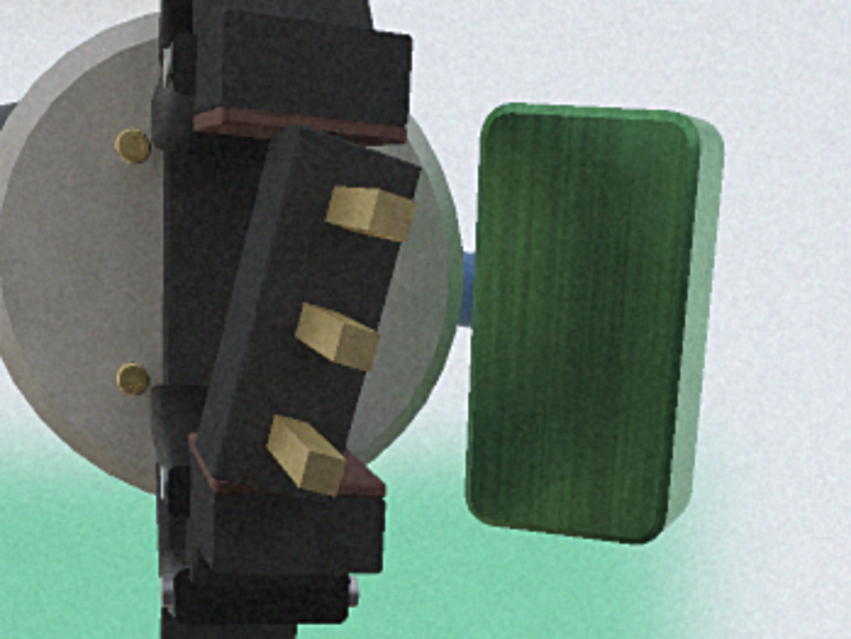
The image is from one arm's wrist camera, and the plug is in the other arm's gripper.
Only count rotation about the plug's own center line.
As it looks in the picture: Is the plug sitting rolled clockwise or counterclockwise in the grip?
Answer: Clockwise
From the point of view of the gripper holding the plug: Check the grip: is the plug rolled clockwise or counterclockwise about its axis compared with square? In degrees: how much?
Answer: 13° counterclockwise
